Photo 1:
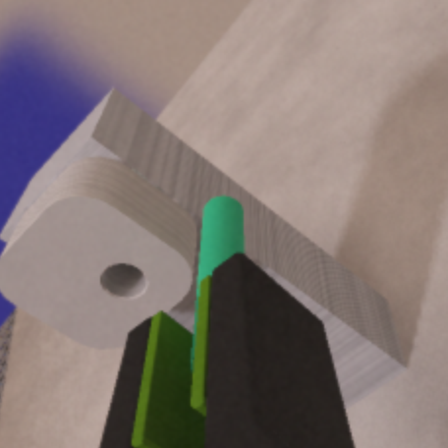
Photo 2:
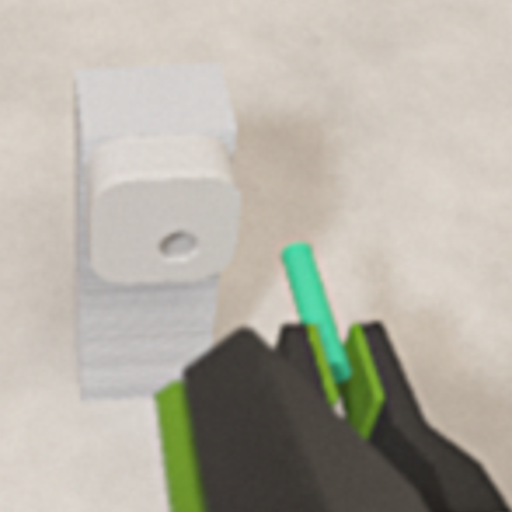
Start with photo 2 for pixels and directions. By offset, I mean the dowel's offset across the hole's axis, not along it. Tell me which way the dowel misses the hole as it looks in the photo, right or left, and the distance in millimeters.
Right, 27.0 millimeters
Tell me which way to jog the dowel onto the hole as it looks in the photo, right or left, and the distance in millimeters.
Left, 27.0 millimeters
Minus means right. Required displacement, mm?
27.0 mm
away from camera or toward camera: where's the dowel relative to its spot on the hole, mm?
away from camera, 9.3 mm
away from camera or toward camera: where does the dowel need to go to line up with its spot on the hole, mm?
toward camera, 9.3 mm
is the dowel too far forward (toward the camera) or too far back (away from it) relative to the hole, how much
too far back, 9.3 mm
